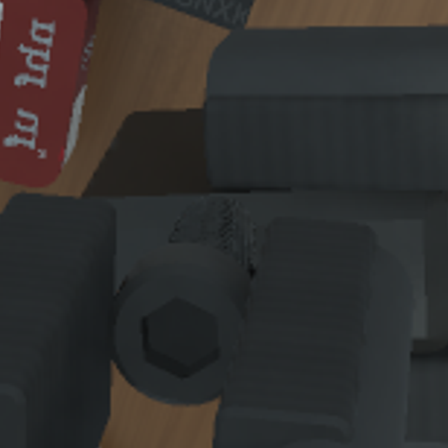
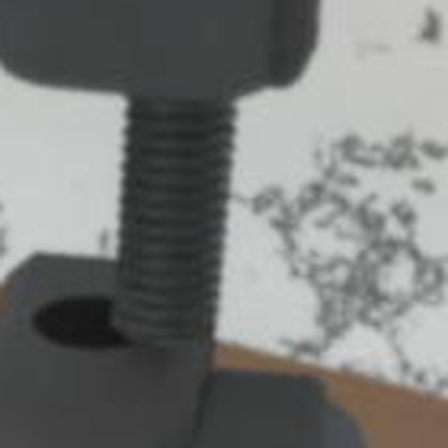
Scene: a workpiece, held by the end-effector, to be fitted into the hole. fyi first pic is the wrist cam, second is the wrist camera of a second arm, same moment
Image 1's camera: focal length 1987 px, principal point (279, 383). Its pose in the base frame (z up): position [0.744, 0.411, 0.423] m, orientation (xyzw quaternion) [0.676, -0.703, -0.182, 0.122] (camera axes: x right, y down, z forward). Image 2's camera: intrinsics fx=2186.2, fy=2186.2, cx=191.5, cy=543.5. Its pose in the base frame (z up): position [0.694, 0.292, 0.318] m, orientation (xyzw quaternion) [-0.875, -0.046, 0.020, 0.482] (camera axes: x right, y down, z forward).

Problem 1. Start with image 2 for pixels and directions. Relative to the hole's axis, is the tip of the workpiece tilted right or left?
left
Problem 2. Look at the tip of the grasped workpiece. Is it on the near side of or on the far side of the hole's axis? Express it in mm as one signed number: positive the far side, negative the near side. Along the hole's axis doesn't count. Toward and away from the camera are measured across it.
-1.2
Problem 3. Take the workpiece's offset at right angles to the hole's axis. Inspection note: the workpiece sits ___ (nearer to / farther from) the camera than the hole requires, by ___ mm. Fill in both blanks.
Nearer to, 1.2 mm
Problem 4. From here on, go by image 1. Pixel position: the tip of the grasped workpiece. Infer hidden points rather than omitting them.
(216, 234)
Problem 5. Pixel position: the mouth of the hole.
(214, 286)
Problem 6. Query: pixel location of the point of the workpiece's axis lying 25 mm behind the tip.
(185, 322)
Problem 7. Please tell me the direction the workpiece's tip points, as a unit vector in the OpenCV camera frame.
[0.07, -0.36, 0.93]
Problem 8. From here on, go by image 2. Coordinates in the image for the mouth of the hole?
(92, 322)
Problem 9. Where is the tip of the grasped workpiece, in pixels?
(164, 325)
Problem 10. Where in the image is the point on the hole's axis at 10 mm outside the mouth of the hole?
(95, 195)
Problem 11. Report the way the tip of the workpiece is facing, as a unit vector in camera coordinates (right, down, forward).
[-0.07, 0.83, 0.55]
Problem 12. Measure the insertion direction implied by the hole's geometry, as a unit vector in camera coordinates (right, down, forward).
[-0.05, 0.84, 0.53]
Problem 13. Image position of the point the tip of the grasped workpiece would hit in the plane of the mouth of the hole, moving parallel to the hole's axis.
(164, 332)
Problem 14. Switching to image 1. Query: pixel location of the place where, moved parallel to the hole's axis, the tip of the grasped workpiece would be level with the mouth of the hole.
(216, 232)
